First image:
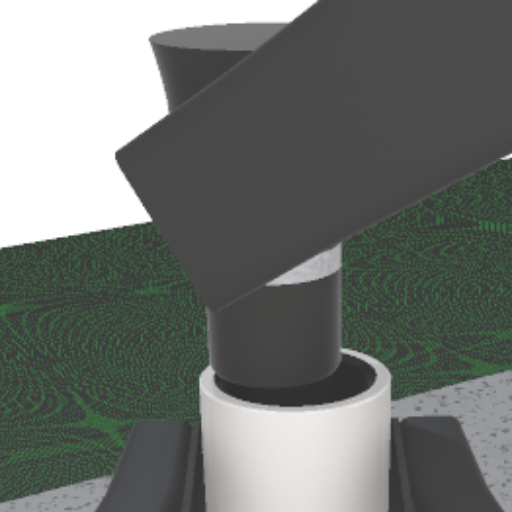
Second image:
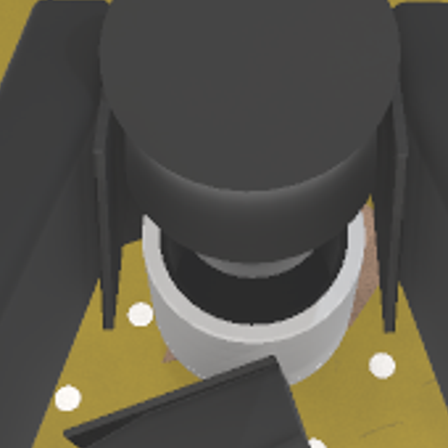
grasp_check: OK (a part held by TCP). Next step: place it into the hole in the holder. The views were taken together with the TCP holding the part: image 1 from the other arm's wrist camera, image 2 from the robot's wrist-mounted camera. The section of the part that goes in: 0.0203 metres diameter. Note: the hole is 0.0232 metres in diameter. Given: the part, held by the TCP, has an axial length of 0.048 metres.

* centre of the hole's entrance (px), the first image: x=295, y=375
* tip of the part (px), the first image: x=275, y=364
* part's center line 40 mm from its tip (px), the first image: x=267, y=95
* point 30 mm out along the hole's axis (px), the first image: x=291, y=179
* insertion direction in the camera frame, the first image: [0.01, 0.89, 0.45]
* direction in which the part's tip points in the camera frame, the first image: [0.02, 0.89, 0.46]
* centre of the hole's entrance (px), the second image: x=253, y=233
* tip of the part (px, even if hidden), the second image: x=253, y=206
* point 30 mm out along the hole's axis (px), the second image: x=255, y=147
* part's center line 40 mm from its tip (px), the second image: x=250, y=81
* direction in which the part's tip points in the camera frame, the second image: [0.02, 0.39, 0.92]
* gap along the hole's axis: 0.15 cm
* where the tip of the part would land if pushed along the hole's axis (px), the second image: x=253, y=210
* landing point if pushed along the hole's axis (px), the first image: x=275, y=373
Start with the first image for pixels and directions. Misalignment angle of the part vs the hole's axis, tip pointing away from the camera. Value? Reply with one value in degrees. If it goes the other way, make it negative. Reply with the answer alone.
1
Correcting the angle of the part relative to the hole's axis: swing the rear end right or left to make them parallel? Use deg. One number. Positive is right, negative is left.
0
